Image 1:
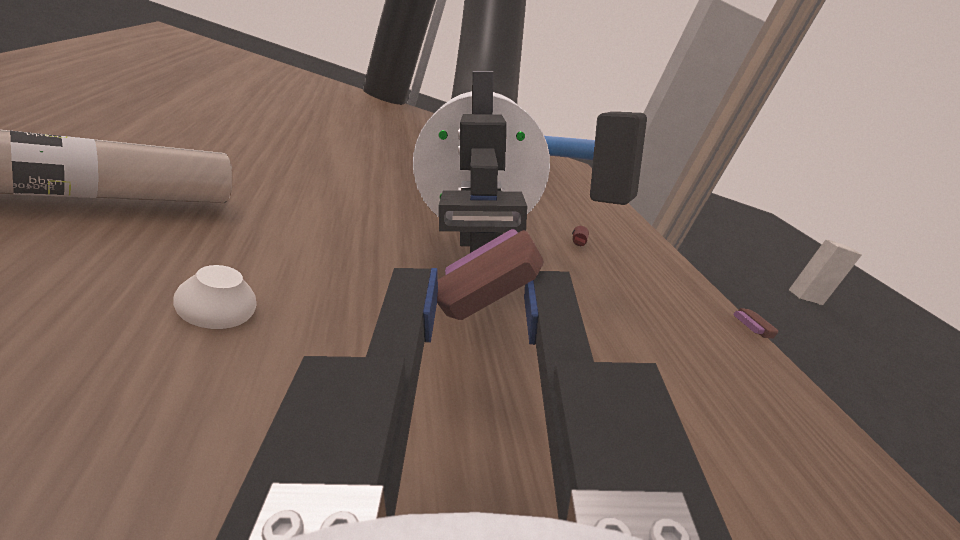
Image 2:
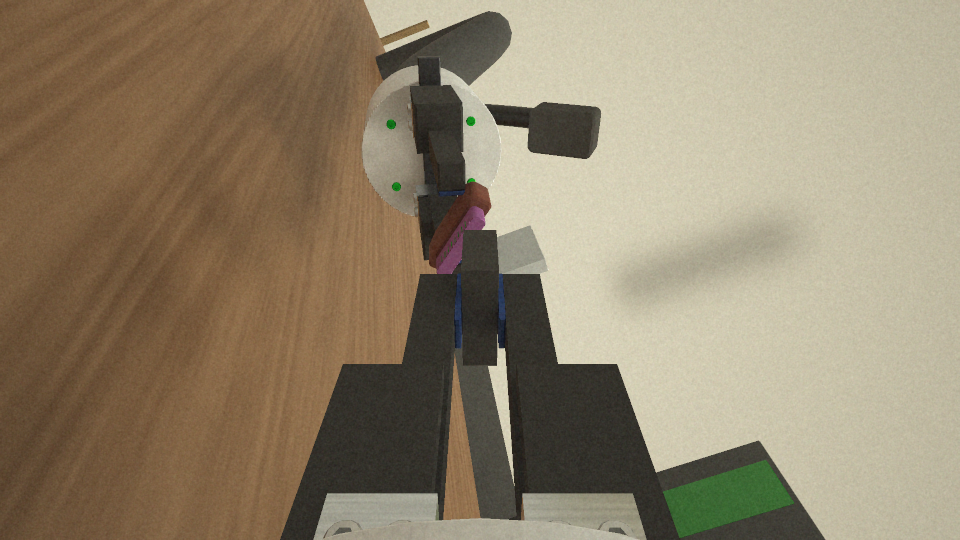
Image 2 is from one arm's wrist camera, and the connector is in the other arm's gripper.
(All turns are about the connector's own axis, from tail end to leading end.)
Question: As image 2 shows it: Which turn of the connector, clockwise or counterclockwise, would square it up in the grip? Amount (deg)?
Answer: counterclockwise, 31.3°
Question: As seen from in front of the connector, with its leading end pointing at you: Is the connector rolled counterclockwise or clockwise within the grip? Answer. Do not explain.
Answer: clockwise
